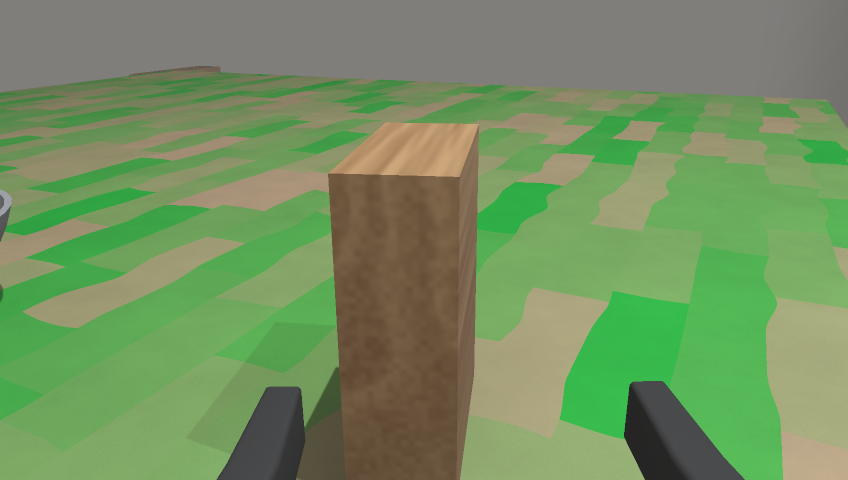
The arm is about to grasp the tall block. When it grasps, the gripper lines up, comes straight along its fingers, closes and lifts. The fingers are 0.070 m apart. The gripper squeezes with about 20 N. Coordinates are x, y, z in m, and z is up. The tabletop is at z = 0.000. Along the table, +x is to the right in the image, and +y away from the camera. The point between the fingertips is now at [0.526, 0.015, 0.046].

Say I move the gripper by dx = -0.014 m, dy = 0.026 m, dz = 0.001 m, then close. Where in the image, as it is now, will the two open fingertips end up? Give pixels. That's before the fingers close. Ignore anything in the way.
[267, 351] and [544, 348]

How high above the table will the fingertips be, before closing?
0.047 m

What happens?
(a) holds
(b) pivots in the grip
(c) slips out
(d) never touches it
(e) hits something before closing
c
